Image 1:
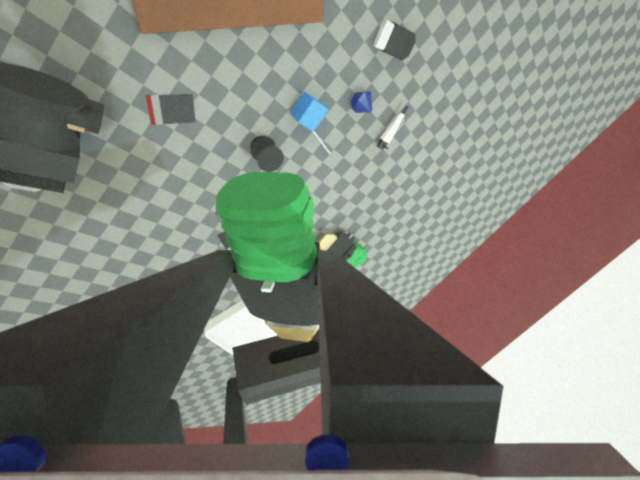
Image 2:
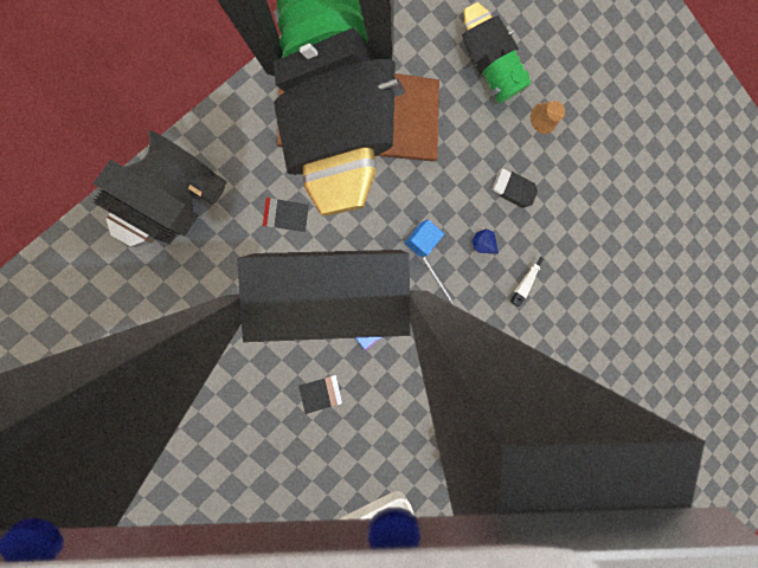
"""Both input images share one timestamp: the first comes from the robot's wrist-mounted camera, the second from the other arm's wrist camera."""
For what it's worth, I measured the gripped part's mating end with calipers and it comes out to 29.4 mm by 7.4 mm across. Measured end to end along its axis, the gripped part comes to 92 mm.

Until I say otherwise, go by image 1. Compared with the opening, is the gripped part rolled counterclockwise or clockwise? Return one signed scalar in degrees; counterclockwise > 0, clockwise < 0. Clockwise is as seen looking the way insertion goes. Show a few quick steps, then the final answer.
Across its leading end, its midline runs from (279, 334) to (310, 338)
Matched to the opening, that would run from (279, 341) to (310, 332)
So it's rolled about 28° clockwise
Final answer: -28

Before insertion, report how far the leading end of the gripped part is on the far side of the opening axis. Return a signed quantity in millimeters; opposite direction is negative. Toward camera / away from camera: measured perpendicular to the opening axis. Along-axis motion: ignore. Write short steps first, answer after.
Image 1: leading end at (295, 336), opening at (294, 352)
Image 2: leading end at (341, 211), opening at (339, 252)
Let g be the gap along the axis, d the offset away from image 1's camera, and s the offset to the right in image 1
s ≈ 0.9 mm
In image 1 it looks 7.9 mm out along the axis: 0.36 g + 0.93 d - 0.01 s = 7.9
In image 2 it looks 15.3 mm out along the axis: 1.0 g + 0.06 d - 0.01 s = 15.3
Solving: g = 15.2 mm, d = 2.6 mm
Final answer: 2.6

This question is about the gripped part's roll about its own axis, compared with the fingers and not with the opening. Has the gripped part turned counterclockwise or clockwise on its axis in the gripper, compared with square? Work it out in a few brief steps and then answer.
Across its leading end, its midline runs from (279, 334) to (310, 338)
Square in the fingers, that would run from (279, 337) to (311, 335)
So it's rolled about 13° clockwise
Final answer: clockwise

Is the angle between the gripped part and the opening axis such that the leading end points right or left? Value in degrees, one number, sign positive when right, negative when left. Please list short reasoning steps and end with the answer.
Leading end at (295, 336)
50 mm back along its center line: (279, 269)
If it were straight, that would be at (291, 288)
The difference has a component of 10.9 px left
At about 2.31 px/mm, that's 10.9 / 2.31 = 4.7 mm
Its rear end leans asin(4.7 / 50) = 5° that way, so its leading end points right
Final answer: 5

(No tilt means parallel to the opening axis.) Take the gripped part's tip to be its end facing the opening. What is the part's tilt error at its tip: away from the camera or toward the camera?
The tip is off by 13° toward the camera.

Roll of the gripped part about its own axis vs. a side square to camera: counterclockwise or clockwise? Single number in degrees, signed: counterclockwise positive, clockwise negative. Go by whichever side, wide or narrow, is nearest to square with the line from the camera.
-26
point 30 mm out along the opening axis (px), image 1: (292, 329)
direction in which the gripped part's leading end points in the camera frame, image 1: [0.09, 0.77, 0.63]
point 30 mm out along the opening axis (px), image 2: (336, 168)
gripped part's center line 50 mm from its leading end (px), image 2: (330, 81)
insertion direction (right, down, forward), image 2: [0.02, 0.99, 0.14]
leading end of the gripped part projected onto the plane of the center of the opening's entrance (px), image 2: (343, 252)
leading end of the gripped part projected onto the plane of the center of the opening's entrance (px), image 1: (295, 347)

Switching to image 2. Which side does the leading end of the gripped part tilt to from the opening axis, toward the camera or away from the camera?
toward

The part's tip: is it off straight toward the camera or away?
Toward, by 13°.

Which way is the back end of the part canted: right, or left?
It's canted left.

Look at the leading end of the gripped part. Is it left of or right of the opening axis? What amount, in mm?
right, 1.4 mm
